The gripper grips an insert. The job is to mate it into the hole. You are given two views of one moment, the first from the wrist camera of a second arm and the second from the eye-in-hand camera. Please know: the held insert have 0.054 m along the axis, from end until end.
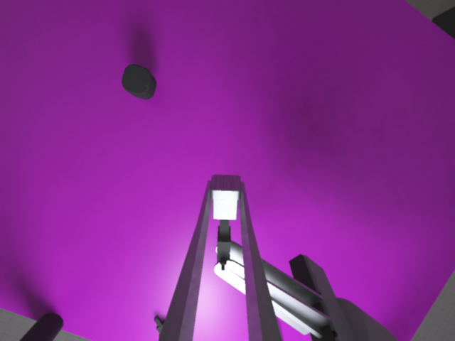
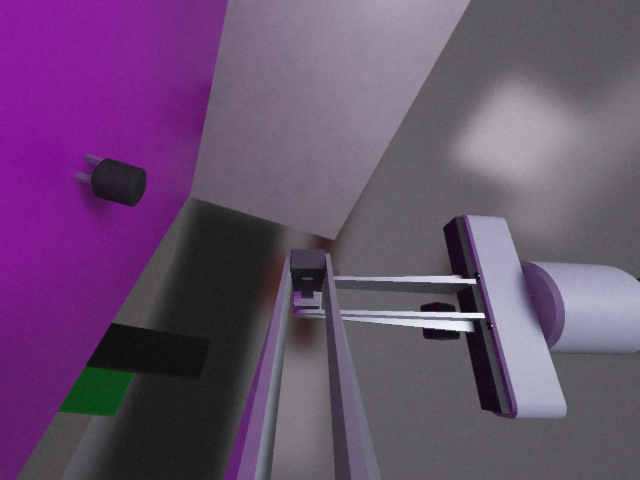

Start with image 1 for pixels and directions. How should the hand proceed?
It's lined up and straight, so slide it straight in.

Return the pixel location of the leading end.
(224, 217)

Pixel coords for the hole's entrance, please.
(224, 211)

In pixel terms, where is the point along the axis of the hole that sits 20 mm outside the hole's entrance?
(224, 232)

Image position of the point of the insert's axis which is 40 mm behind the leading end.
(223, 255)

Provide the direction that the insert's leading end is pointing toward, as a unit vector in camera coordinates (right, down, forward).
[0.02, -0.90, -0.44]

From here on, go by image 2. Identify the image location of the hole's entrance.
(307, 292)

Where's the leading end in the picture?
(307, 290)

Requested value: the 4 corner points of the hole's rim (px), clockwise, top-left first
(301, 286), (313, 286), (313, 298), (301, 298)

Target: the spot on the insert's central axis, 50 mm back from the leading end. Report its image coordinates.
(308, 262)

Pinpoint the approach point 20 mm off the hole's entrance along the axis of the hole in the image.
(307, 283)

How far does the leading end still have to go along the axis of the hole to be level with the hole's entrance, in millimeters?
5.5 mm

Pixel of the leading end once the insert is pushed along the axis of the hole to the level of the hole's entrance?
(307, 292)

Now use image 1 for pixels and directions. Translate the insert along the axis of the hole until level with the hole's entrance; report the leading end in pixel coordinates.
(224, 211)
